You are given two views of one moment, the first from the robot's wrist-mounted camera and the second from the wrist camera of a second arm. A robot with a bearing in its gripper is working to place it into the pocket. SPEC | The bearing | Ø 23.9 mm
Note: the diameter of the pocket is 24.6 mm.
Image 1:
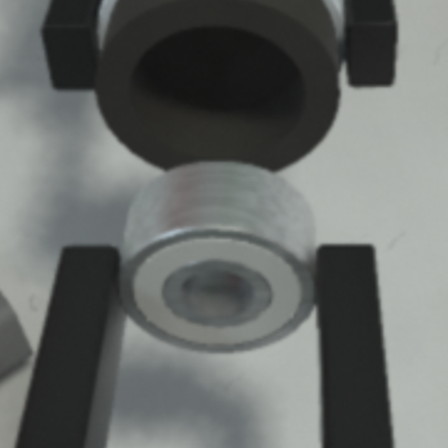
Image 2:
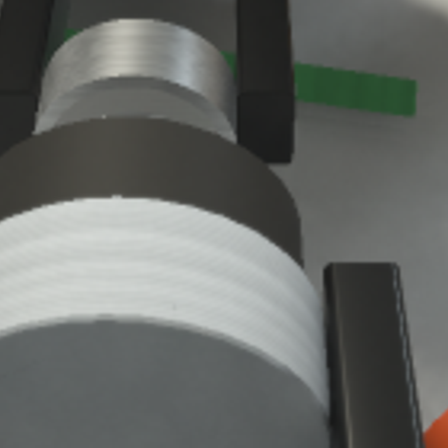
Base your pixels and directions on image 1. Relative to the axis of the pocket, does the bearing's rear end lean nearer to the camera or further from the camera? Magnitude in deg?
0°

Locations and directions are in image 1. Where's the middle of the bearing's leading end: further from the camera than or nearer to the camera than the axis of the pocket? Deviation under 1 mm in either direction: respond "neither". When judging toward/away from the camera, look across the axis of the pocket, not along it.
further

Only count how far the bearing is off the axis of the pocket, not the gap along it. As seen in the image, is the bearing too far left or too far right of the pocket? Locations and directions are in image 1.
Too far right

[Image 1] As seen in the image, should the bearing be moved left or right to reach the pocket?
Left

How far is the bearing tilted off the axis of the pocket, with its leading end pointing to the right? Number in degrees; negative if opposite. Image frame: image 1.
0
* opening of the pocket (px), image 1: (217, 96)
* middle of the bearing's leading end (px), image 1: (221, 228)
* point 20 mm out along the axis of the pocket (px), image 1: (208, 204)
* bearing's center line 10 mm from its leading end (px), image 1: (217, 293)
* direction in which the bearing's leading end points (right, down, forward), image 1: [0.01, -0.59, 0.81]
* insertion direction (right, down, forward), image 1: [0.01, -0.59, 0.81]
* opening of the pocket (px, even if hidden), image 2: (133, 239)
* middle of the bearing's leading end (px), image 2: (135, 152)
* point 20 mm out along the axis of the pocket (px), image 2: (144, 104)
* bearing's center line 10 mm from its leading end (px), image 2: (140, 94)
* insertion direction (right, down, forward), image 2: [0.00, 0.60, -0.80]
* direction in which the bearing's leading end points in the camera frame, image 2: [0.00, 0.60, -0.80]
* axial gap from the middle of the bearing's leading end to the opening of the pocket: 18.4 mm
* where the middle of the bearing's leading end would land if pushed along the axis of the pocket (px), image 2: (125, 278)
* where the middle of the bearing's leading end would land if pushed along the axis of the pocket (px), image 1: (228, 128)
